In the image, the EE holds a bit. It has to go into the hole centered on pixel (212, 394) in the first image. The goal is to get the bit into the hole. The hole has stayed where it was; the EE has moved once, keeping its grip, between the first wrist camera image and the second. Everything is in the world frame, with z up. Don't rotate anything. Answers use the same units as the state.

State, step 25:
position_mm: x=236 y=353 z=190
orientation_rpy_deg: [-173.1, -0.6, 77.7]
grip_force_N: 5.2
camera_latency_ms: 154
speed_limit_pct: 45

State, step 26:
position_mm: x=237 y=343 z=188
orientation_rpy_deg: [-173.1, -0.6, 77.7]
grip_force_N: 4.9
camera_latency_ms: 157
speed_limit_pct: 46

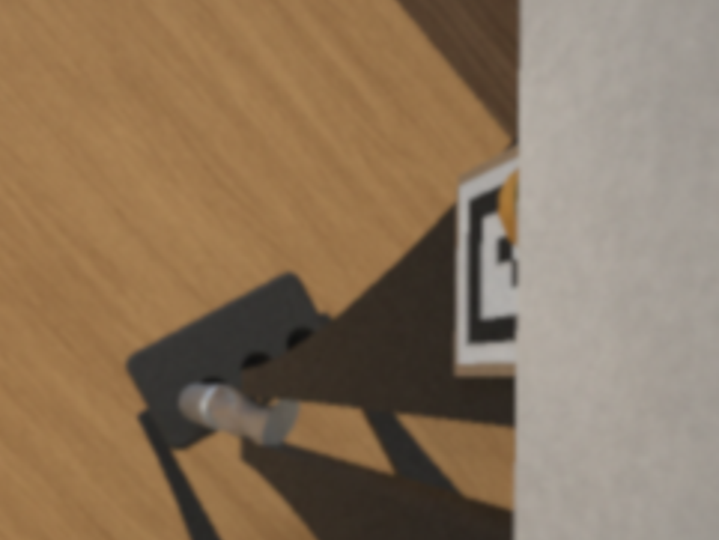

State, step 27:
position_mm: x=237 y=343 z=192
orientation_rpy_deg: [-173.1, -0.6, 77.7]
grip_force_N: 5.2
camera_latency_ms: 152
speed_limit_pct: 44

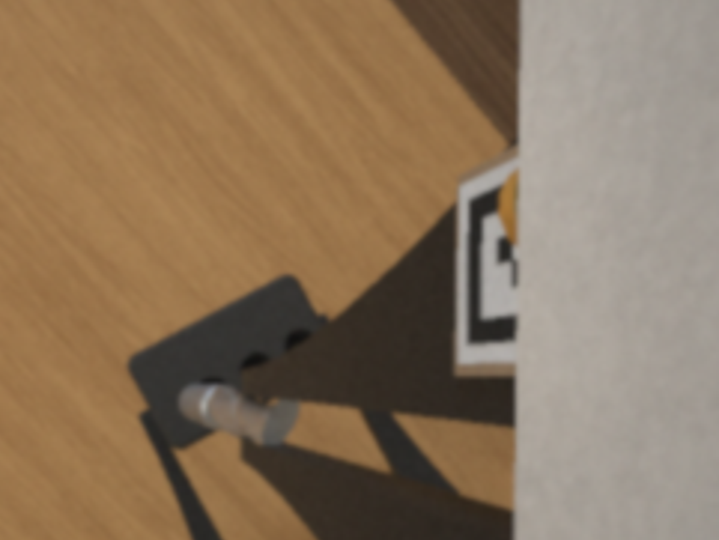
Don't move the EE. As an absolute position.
x=237 y=343 z=192

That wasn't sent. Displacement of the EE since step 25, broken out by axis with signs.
x=1 y=-10 z=2

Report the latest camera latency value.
152 ms
